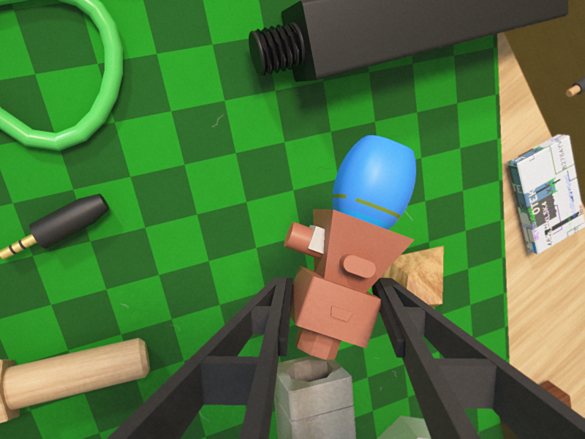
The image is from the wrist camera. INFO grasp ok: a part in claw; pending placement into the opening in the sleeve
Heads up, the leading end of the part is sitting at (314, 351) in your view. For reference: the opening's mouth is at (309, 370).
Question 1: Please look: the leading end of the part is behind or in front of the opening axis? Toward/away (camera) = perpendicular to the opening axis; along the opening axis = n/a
In front
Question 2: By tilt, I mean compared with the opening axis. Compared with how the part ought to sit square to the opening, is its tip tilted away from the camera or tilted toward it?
Toward it
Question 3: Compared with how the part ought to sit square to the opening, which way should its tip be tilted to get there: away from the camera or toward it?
Away from the camera
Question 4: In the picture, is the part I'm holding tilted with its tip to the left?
Yes
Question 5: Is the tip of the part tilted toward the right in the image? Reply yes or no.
no
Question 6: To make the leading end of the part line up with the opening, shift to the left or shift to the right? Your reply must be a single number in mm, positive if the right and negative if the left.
-1.6
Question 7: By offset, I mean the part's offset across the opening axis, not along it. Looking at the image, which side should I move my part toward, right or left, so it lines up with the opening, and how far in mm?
Left, 1.6 mm
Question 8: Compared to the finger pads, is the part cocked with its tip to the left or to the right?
Left
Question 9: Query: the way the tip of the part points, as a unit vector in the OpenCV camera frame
[-0.34, 0.94, -0.03]
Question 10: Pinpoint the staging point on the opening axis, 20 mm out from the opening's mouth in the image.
(304, 304)
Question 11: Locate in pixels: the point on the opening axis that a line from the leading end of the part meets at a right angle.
(307, 344)
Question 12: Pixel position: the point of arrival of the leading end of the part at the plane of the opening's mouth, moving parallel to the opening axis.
(316, 377)
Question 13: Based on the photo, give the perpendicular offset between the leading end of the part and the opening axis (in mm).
5.1 mm
